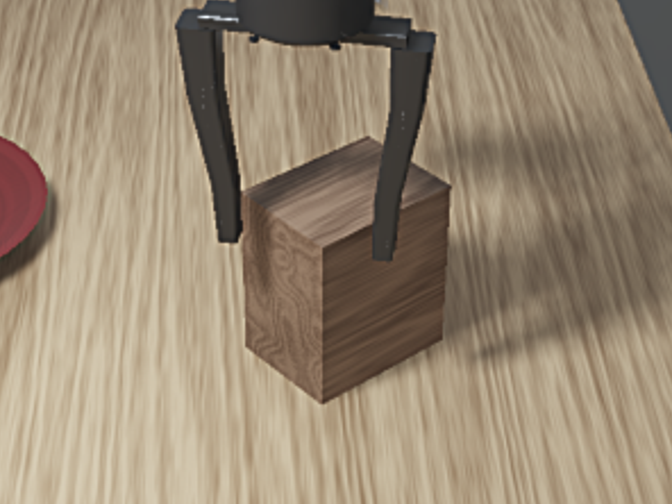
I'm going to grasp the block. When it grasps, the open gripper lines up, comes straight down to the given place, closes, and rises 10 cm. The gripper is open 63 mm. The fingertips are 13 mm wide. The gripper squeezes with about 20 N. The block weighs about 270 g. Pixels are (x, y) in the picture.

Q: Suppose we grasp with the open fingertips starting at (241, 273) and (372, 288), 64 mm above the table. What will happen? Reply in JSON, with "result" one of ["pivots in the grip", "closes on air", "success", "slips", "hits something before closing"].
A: {"result": "slips"}
